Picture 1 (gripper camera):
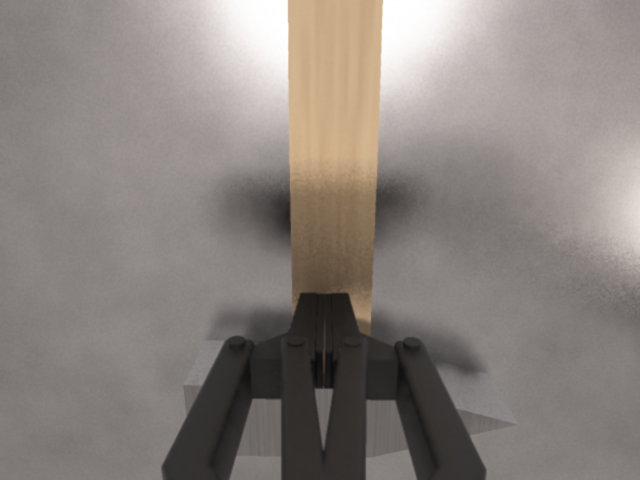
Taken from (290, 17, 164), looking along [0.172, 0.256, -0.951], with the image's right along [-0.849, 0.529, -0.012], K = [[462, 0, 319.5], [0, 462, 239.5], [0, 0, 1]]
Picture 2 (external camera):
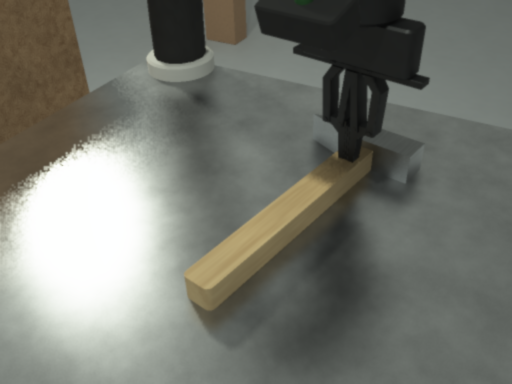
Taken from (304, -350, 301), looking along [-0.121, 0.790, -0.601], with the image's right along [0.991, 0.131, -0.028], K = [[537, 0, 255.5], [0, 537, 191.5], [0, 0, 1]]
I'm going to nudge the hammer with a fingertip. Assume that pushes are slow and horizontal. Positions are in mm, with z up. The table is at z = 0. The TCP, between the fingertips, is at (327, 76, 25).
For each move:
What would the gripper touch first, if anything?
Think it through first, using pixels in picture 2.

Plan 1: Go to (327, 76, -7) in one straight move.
Path of the gripper's tip: (348, 157) to (345, 184)
Height above the table: 25 mm to -7 mm
After 3 mm, a finger hits the hammer at (346, 162).
Answer: The hammer
